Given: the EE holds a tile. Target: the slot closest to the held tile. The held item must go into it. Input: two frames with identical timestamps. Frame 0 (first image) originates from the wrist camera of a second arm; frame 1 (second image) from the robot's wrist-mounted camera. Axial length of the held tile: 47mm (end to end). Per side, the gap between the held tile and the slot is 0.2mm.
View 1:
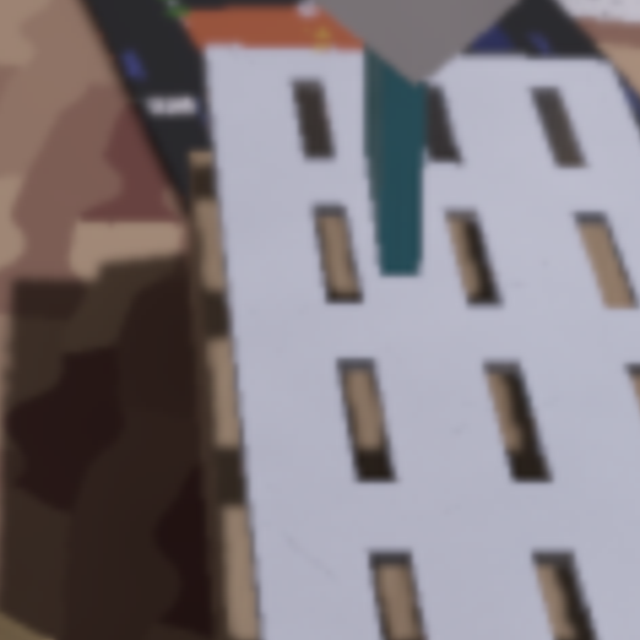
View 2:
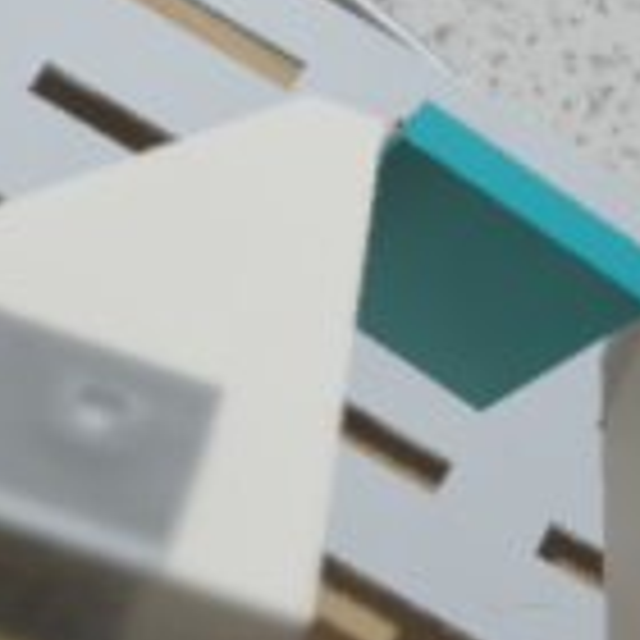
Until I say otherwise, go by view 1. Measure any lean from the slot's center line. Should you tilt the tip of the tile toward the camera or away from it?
toward
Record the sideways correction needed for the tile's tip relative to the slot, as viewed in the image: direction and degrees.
Left, 3°
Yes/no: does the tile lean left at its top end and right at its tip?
yes
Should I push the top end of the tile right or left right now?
Right
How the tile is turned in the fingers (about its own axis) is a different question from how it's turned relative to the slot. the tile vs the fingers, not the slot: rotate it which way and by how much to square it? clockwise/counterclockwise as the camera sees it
counterclockwise, 12°
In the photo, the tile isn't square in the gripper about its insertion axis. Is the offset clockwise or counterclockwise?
Clockwise
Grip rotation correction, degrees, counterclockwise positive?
+12°
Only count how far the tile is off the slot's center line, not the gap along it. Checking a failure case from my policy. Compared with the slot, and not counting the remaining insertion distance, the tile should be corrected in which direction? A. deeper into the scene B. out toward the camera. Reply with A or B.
B
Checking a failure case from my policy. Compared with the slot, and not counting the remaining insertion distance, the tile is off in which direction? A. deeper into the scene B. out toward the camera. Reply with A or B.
A
